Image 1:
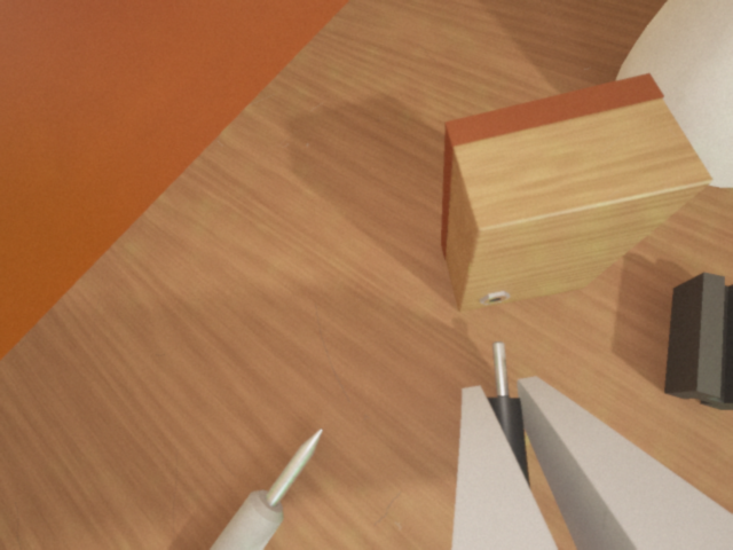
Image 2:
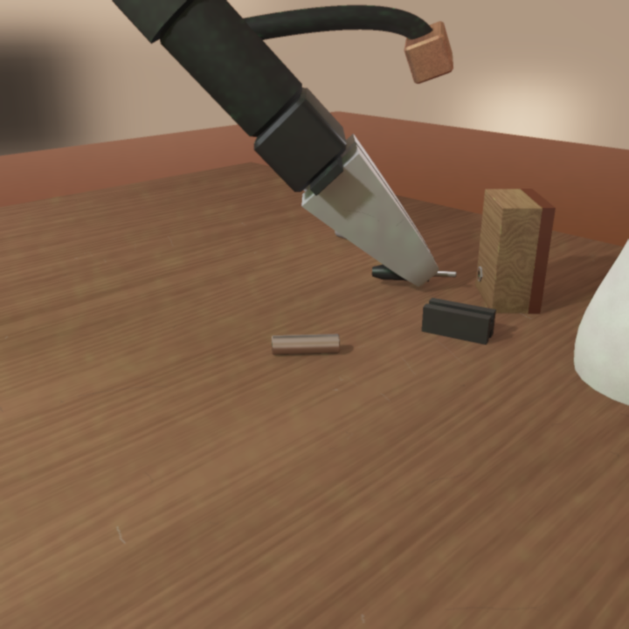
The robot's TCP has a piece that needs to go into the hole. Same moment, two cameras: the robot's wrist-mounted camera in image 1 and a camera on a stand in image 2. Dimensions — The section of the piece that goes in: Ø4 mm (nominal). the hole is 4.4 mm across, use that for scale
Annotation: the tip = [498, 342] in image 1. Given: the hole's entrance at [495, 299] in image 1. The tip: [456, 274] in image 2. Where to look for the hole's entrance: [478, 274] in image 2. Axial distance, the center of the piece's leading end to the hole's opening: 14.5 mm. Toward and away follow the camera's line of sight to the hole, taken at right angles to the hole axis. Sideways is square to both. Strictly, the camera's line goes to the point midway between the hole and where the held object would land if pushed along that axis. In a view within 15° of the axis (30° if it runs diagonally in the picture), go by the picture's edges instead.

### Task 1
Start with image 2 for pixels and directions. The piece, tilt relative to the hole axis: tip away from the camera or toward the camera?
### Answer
toward
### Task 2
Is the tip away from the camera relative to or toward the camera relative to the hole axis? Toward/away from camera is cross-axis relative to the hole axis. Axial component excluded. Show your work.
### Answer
Image 2: tip at [456, 274], hole at [478, 274]
Image 1: tip at [498, 342], hole at [495, 299]
Let g be the gap along the axis, d the offset away from image 2's camera, and s the offset downward in image 2
s ≈ 0.5 mm
In image 2 it looks 14.8 mm out along the axis: 0.97 g + 0.23 d = 14.8
In image 1 it looks -3.0 mm across the axis (right is positive): -0.99 d + 0.13 s = -3.0
Solving: g = 14.5 mm, d = 3.1 mm
Answer: away
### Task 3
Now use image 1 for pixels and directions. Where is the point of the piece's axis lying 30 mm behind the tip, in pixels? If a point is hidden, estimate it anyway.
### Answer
[506, 437]
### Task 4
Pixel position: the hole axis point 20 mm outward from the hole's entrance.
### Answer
[511, 356]
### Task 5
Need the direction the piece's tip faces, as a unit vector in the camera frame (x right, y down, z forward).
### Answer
[0.02, -0.95, 0.33]
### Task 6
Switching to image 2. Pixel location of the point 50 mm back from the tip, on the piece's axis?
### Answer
[382, 271]
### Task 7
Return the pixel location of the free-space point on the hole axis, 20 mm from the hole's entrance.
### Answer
[449, 274]
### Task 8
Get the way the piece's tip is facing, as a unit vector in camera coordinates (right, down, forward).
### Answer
[0.98, 0.05, -0.17]
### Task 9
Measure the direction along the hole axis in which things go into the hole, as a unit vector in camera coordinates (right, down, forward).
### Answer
[1.00, 0.00, 0.00]
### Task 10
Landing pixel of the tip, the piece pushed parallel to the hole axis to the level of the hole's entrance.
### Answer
[477, 274]
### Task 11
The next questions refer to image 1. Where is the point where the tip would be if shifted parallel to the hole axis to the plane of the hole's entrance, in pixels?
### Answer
[486, 302]
